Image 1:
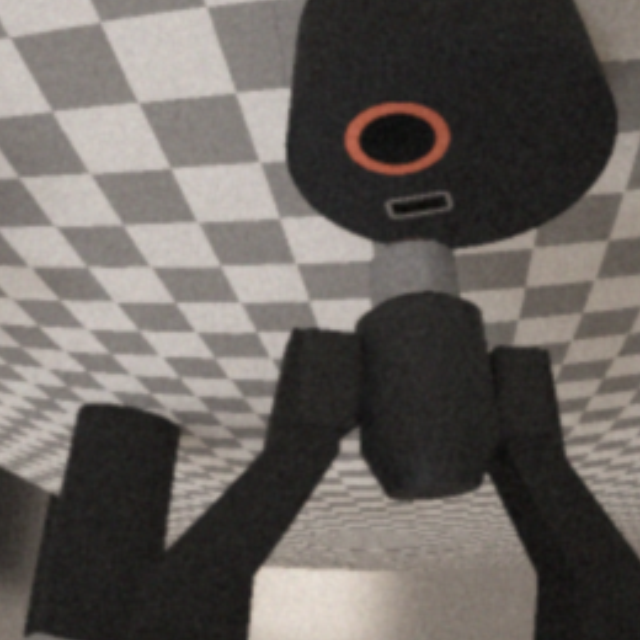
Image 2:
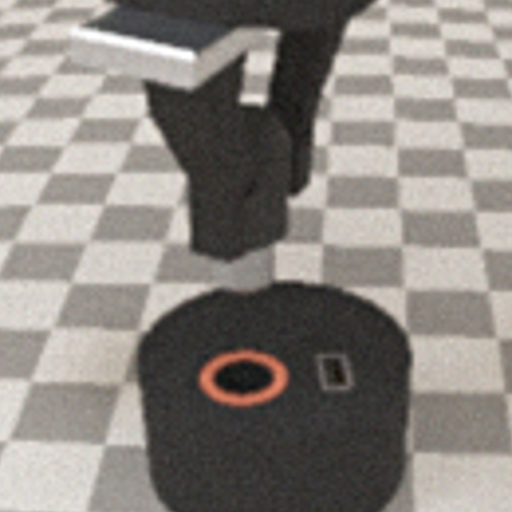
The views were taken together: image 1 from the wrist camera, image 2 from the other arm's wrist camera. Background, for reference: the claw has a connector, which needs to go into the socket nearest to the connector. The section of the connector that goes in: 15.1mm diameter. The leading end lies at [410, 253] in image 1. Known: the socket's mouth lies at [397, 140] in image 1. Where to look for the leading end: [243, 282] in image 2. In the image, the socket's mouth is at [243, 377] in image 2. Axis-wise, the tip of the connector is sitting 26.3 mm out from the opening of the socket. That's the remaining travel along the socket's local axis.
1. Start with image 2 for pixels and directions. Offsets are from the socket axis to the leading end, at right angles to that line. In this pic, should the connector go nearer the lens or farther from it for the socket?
Nearer

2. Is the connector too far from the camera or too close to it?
Too far from the camera, by 1.4 mm.

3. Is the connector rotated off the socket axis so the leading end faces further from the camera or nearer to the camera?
Nearer

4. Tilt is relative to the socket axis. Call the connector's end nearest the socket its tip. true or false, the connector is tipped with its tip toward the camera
true

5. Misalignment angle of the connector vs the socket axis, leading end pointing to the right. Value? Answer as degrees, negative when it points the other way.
-1

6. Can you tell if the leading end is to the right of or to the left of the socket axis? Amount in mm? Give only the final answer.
Right, 1.0 mm

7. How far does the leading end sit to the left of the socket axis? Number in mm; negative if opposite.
-1.0
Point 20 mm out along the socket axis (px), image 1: [401, 221]
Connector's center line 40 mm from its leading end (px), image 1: [432, 479]
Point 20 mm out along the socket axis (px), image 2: [240, 308]
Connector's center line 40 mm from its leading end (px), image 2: [242, 120]
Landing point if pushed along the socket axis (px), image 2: [247, 374]
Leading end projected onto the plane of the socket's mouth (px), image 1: [404, 142]
